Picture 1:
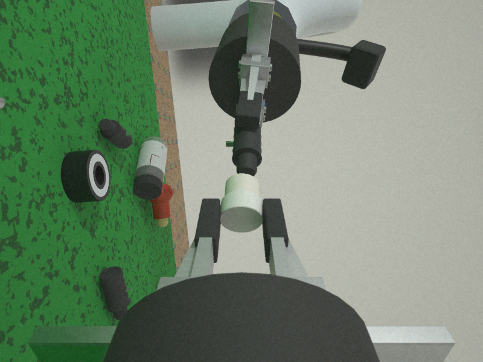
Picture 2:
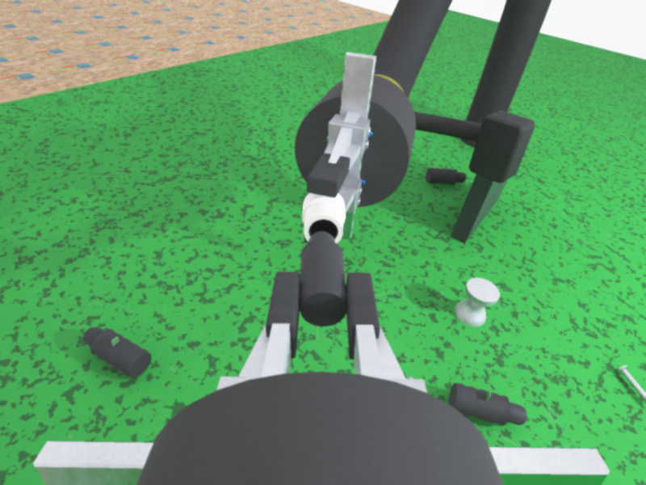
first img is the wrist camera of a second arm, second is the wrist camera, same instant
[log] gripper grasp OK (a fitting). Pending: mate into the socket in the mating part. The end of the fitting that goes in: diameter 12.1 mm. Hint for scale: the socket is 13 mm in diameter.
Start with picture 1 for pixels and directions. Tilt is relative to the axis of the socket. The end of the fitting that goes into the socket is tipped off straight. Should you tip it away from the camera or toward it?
toward
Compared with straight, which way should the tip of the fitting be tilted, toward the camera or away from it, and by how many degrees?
Toward the camera, 2°
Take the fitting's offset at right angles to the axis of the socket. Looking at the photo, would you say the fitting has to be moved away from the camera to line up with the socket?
No
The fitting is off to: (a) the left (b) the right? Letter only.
b
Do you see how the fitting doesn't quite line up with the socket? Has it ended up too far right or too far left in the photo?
It's ended up too far right.
